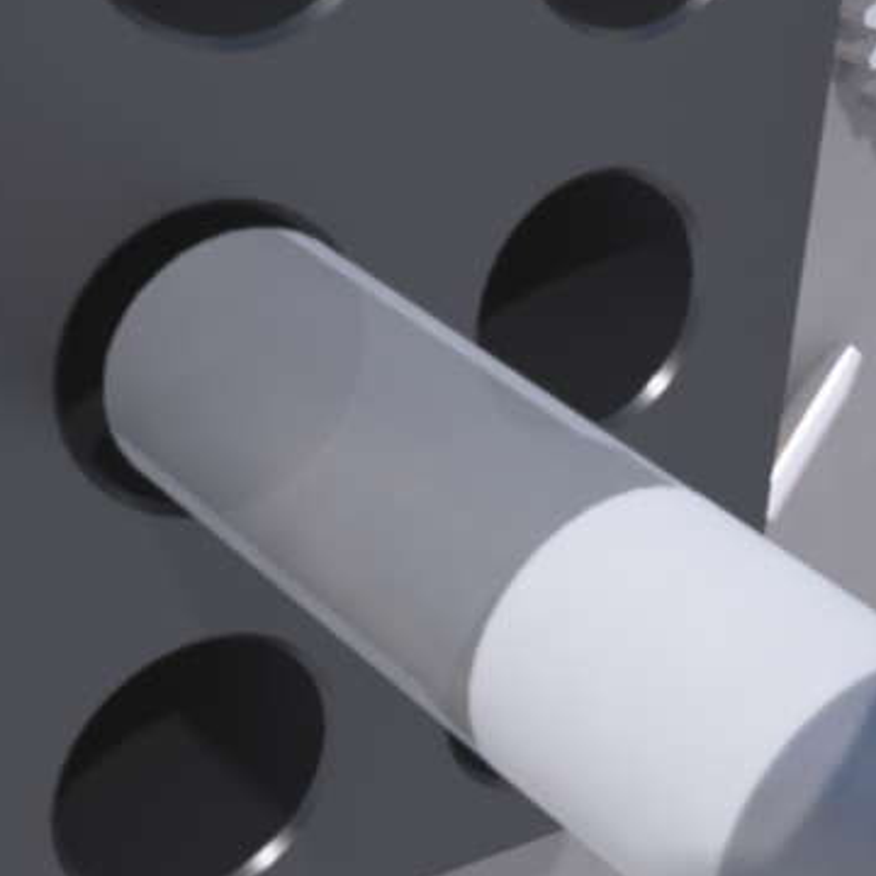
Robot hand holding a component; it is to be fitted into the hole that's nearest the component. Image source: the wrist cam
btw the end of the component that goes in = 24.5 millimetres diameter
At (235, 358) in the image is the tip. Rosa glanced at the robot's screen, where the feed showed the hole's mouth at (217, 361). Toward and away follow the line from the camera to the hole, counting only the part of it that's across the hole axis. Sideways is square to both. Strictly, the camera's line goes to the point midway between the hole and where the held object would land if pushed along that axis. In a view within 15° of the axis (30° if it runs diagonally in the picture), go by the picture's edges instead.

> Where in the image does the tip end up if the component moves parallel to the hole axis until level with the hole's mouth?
(224, 351)
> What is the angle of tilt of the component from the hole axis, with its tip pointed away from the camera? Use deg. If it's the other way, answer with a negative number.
-2
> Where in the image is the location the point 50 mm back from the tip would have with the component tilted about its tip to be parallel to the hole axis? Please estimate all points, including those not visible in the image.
(608, 588)
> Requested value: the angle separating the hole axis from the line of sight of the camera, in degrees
37°
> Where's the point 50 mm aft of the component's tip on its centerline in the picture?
(600, 631)
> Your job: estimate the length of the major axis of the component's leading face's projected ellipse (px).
260 px
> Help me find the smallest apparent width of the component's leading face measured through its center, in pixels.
208 px
